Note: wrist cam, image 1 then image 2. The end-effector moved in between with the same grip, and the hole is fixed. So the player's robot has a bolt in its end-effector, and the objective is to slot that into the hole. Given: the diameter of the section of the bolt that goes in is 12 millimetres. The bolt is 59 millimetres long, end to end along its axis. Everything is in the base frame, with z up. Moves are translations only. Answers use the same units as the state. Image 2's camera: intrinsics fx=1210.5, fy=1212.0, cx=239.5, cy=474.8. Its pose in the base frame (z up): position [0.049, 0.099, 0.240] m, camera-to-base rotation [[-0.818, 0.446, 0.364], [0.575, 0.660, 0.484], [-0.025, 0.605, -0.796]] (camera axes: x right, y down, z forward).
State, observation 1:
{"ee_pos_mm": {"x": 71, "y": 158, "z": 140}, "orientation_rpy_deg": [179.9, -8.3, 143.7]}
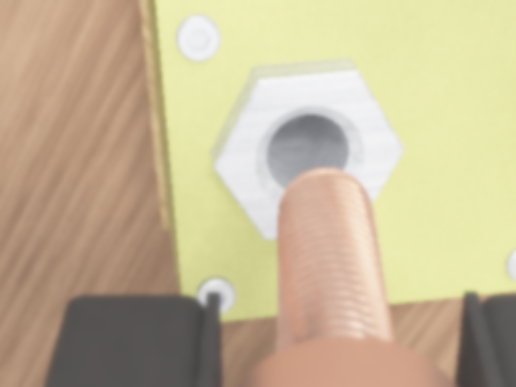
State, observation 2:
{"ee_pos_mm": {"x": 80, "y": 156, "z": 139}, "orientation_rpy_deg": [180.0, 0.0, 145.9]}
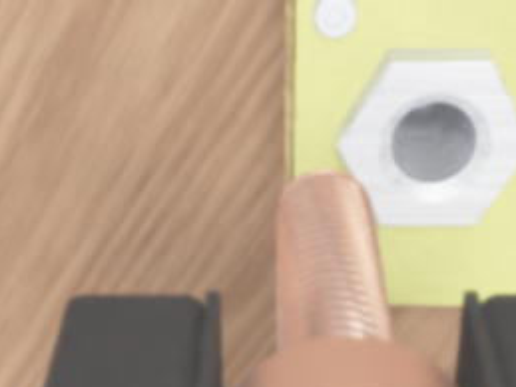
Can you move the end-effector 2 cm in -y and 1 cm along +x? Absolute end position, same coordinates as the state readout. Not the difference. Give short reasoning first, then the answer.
Now at {"x": 80, "y": 156, "z": 139}
Move by {"x": 10, "y": -20, "z": 0}
x: 80 + 10 = 90
y: 156 - 20 = 136
z: 139 + 0 = 139
Answer: {"x": 90, "y": 136, "z": 139}
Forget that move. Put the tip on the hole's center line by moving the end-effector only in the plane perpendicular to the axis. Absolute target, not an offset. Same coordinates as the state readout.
{"x": 69, "y": 172, "z": 139}
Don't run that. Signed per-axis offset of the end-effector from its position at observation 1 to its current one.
{"x": 9, "y": -2, "z": -1}
